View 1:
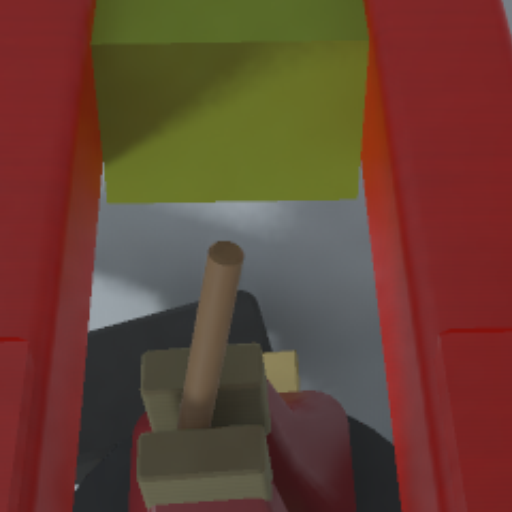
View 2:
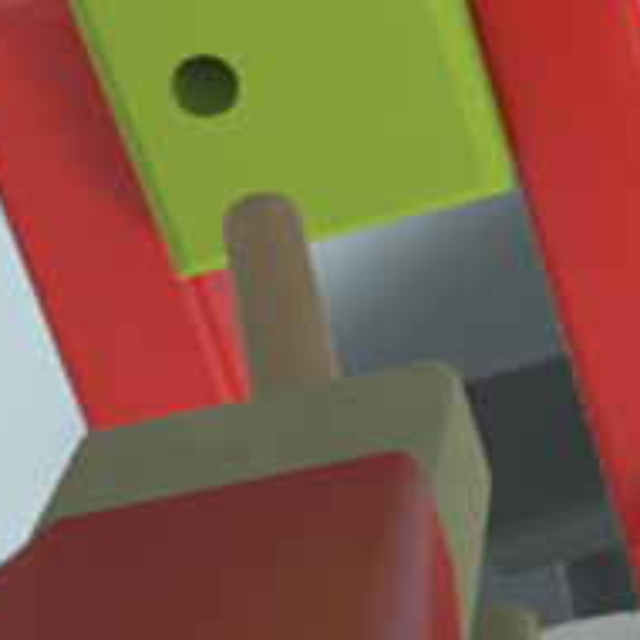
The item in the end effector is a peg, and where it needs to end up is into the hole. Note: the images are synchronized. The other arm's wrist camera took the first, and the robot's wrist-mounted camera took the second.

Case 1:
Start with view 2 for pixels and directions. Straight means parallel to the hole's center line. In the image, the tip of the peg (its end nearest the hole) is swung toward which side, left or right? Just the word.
left

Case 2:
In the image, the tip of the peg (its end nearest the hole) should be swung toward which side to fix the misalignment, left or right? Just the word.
right

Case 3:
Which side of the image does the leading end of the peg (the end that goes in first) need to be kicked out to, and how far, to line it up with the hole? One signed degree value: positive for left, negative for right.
-11°

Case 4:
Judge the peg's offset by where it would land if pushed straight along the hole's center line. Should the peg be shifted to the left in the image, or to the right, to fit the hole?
It should be shifted to the left.

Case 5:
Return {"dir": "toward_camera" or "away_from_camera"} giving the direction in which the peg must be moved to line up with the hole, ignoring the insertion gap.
{"dir": "away_from_camera"}

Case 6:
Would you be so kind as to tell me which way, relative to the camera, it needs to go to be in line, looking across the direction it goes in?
Away from the camera

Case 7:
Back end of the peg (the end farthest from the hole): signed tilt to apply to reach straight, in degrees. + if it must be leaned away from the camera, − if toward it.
-2°

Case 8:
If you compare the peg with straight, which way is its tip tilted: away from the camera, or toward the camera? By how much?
Toward the camera, 2 degrees
